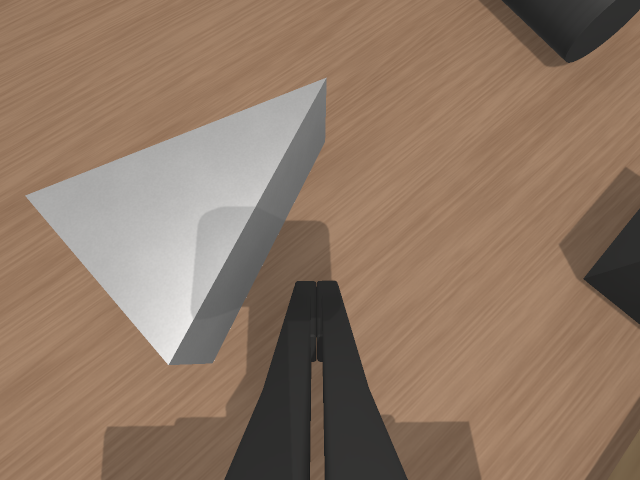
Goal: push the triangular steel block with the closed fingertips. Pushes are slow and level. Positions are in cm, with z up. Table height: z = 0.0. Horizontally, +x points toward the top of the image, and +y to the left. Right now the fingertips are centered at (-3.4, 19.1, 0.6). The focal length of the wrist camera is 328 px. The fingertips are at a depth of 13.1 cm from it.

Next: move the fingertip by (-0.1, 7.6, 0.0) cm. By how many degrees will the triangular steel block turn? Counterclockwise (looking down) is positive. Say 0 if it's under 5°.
-46

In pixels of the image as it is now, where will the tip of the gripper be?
(125, 294)

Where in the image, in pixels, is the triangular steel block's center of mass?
(202, 220)

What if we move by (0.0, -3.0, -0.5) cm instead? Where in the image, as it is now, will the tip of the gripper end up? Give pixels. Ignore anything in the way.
(390, 294)

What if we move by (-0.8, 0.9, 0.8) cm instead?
(292, 309)
